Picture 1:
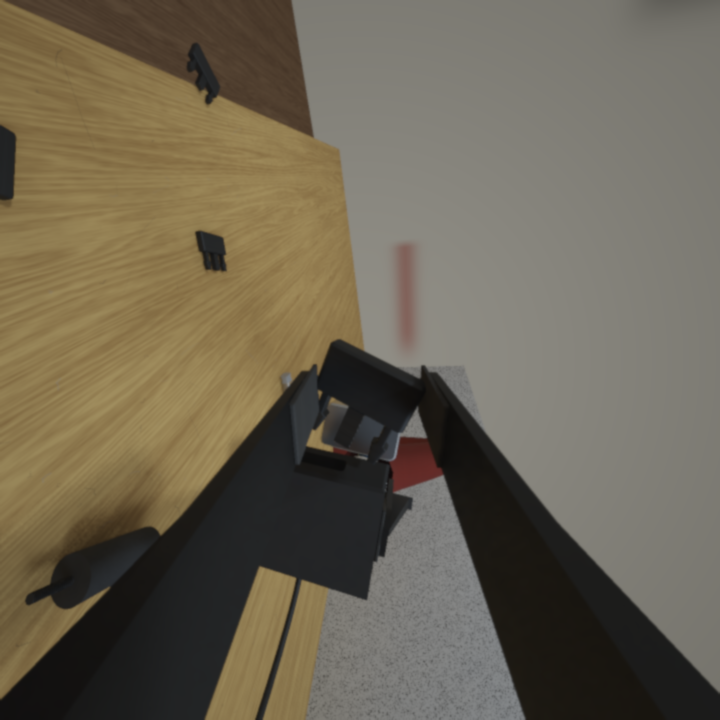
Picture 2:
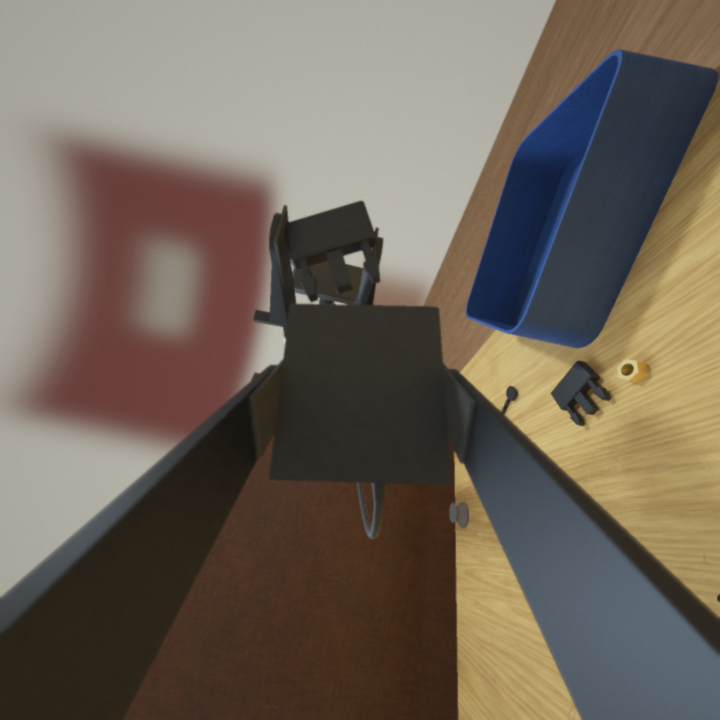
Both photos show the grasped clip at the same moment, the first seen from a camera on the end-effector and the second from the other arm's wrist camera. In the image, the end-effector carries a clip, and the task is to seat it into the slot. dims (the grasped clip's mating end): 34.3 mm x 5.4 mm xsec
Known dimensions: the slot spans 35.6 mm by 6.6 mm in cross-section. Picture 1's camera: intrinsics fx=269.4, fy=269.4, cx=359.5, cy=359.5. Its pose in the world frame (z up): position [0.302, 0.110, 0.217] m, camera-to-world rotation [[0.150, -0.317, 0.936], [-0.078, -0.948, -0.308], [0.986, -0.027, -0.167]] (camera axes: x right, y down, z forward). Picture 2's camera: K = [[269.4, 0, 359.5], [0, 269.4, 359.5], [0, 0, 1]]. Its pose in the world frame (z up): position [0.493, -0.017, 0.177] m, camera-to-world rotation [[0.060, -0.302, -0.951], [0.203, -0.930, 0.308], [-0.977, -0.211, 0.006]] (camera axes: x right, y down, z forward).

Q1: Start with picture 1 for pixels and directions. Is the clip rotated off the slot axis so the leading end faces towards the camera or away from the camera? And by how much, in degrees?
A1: 5 degrees away
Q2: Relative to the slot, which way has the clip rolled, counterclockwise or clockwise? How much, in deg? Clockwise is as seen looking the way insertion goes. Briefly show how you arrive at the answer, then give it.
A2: Across its leading end, its midline runs from (311, 423) to (375, 460)
Matched to the slot, that would run from (309, 425) to (376, 458)
So it's rolled about 6° clockwise
Answer: 6 degrees clockwise
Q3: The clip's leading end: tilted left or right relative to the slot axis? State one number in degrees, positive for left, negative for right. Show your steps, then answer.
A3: Leading end at (342, 441)
30 mm back along its center line: (370, 382)
If it were straight, that would be at (348, 375)
The difference has a component of 21.1 px right
At about 2.64 px/mm, that's 21.1 / 2.64 = 8.0 mm
Its tail end leans asin(8.0 / 30) = 15° that way, so its leading end points left
Answer: 15
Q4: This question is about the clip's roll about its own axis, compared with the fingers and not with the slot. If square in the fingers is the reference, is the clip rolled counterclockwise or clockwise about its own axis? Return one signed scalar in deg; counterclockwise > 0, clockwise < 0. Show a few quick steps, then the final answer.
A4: Across its leading end, its midline runs from (311, 423) to (375, 460)
Square in the fingers, that would run from (307, 430) to (377, 453)
So it's rolled about 17° clockwise
Answer: -17
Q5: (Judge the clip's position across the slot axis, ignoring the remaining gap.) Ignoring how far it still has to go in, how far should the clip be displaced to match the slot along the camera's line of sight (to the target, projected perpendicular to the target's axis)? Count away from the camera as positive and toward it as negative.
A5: +1.5 mm
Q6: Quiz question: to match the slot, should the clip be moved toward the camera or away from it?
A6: Away from it
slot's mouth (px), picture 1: (305, 456)
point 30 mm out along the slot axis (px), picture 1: (307, 393)
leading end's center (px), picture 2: (344, 289)
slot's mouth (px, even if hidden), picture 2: (379, 313)
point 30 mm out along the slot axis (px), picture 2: (379, 253)
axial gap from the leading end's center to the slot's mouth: 9.3 mm
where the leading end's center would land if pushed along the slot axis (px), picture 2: (343, 309)
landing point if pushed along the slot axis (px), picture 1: (341, 460)
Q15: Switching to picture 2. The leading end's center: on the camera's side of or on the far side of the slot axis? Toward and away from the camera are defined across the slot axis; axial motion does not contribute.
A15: camera's side
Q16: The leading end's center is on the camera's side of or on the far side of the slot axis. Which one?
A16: camera's side
